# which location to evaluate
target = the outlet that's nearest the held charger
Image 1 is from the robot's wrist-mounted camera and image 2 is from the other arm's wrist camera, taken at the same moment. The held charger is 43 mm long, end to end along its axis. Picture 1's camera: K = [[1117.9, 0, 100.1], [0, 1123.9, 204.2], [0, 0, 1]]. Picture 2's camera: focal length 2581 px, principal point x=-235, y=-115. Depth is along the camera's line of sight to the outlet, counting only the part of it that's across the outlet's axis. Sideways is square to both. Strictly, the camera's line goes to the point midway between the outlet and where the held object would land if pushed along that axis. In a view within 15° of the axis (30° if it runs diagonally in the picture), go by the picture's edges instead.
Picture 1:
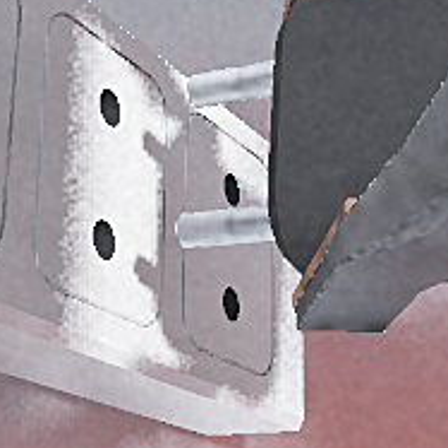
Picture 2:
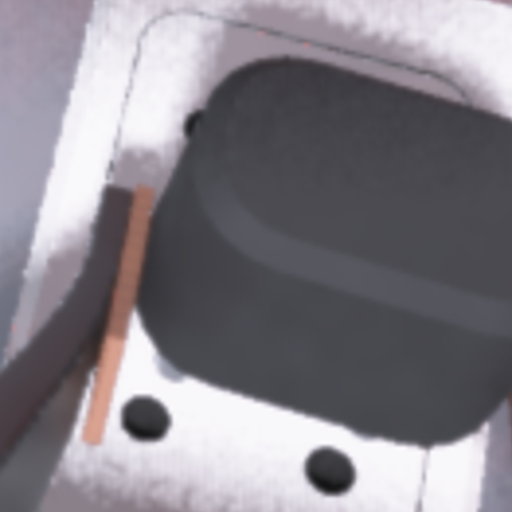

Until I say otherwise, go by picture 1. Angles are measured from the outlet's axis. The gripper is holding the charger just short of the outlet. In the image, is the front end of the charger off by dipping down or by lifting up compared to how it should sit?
up
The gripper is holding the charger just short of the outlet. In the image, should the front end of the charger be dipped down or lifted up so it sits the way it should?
down
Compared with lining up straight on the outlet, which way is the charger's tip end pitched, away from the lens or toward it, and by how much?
Away from the lens, 2°
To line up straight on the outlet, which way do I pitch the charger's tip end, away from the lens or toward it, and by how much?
Toward the lens, 2°
